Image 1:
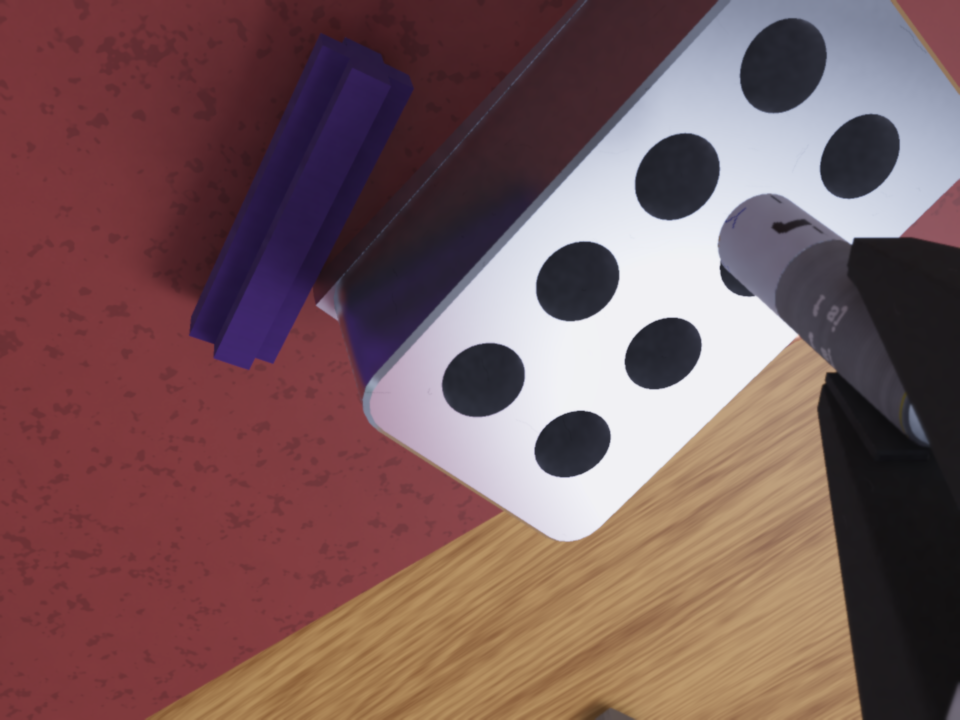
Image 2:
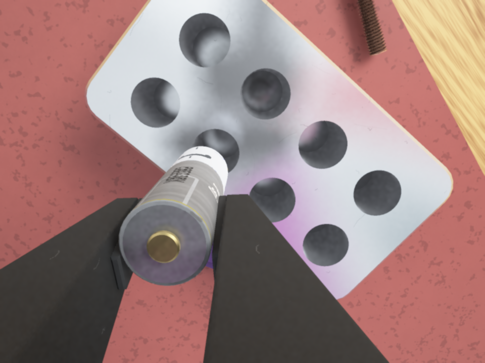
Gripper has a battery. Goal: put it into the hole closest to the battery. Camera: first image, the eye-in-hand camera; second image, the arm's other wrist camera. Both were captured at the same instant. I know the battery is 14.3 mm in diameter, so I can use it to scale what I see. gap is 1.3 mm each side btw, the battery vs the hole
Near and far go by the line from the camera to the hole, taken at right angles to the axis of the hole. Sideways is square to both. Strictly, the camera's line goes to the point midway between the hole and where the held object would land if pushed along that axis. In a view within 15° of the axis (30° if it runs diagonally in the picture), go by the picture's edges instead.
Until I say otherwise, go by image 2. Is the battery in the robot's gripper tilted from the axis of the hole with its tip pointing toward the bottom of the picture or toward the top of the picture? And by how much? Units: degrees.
0.0°
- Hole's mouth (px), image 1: [677, 177]
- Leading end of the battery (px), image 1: [757, 235]
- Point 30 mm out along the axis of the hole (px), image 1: [754, 241]
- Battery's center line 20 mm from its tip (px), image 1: [824, 289]
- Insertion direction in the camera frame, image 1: [-0.24, -0.49, 0.84]
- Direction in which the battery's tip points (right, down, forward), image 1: [-0.24, -0.49, 0.84]
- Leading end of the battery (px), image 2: [201, 171]
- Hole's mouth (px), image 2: [215, 153]
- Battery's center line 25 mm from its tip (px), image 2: [188, 198]
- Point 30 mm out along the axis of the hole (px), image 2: [206, 172]
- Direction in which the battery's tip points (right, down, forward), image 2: [0.02, -0.24, 0.97]
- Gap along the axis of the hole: 30.4 mm
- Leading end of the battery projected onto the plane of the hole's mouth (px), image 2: [211, 152]
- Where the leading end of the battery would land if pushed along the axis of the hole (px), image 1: [679, 171]
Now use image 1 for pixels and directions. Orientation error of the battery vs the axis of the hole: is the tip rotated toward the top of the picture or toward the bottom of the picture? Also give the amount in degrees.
0.0°
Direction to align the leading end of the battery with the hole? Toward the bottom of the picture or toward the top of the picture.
Down
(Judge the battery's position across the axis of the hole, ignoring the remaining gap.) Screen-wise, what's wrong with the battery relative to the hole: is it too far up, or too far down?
It's too far up on the screen.
